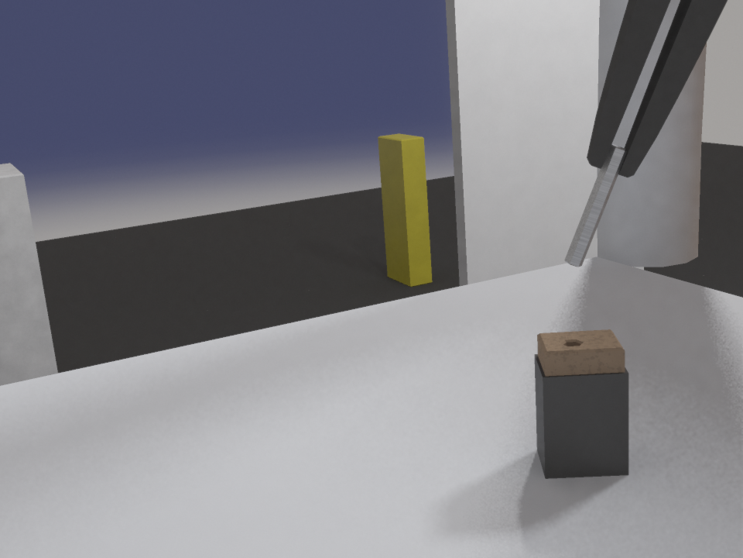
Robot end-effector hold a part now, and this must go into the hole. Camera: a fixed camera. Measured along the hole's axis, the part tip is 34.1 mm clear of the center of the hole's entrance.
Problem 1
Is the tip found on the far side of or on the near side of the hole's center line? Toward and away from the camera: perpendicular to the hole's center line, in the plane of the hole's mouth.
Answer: near side
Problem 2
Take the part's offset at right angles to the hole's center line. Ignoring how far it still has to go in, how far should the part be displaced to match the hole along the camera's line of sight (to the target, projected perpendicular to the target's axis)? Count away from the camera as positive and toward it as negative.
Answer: +4.2 mm
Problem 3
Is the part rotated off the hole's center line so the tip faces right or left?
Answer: left
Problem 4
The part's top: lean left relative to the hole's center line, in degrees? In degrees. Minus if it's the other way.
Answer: -22
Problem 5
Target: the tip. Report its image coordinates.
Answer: (572, 264)
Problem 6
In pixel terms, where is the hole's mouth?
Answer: (572, 342)
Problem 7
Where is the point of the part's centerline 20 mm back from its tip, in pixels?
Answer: (591, 216)
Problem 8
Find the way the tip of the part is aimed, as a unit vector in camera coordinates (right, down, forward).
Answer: [-0.30, 0.91, 0.29]
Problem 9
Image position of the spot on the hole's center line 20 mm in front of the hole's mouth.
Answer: (571, 295)
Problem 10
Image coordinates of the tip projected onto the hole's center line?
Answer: (570, 261)
